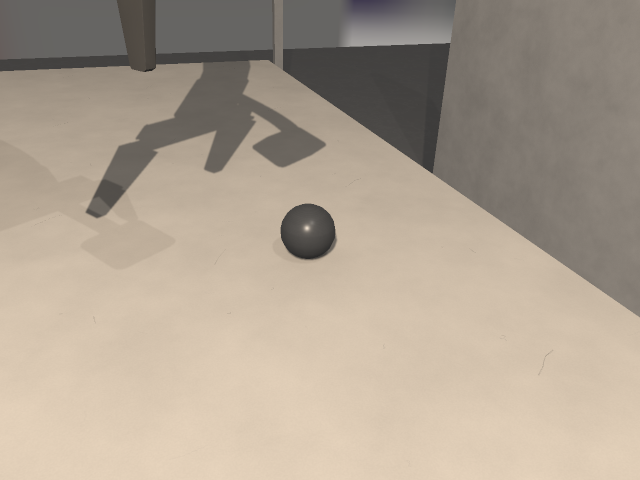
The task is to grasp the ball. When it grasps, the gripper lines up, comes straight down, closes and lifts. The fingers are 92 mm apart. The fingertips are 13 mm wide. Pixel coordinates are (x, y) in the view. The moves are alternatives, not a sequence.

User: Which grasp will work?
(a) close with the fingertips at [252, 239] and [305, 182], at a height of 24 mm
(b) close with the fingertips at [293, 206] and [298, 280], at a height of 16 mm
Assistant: (b)

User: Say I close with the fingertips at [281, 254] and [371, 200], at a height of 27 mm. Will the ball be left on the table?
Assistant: Yes.

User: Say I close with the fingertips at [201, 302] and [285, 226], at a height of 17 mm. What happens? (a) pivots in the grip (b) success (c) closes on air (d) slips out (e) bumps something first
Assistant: e

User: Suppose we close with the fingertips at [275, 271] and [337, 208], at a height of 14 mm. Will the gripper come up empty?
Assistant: No.

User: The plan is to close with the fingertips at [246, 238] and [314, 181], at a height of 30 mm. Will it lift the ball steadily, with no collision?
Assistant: No.

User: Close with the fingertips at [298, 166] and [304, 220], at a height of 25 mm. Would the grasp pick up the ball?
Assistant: No.
